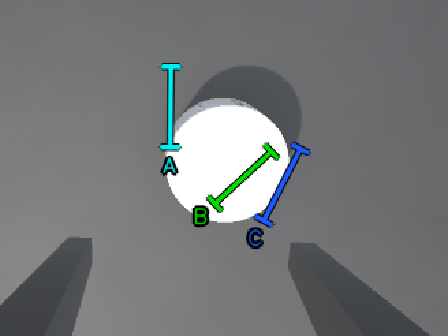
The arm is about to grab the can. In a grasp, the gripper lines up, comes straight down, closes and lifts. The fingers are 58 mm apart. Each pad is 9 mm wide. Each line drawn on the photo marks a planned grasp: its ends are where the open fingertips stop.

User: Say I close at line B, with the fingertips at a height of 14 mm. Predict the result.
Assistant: A finger hits the can on the way in.
